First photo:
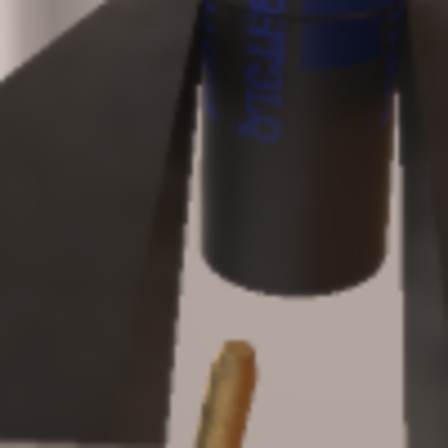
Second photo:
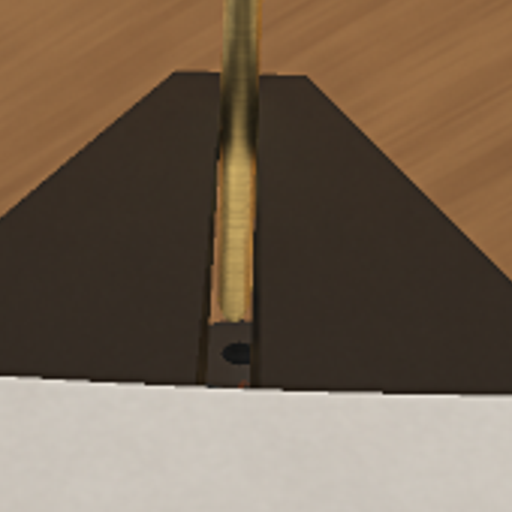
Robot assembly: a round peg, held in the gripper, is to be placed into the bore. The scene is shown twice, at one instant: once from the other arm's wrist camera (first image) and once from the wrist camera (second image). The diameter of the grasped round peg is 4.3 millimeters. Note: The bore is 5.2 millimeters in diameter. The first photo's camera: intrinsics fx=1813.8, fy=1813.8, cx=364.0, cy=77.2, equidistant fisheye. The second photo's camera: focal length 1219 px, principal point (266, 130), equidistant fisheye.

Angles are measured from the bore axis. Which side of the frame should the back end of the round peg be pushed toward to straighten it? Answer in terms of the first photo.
Right
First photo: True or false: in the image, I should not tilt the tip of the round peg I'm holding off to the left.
False
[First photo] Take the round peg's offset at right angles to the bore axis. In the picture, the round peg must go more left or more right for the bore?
More right
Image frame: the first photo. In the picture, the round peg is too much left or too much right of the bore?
Too much left
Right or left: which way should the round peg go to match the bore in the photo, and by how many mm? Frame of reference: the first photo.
Right, 4.5 mm
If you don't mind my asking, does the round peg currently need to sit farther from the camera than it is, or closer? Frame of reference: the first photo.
farther
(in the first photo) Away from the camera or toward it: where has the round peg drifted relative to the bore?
Toward it
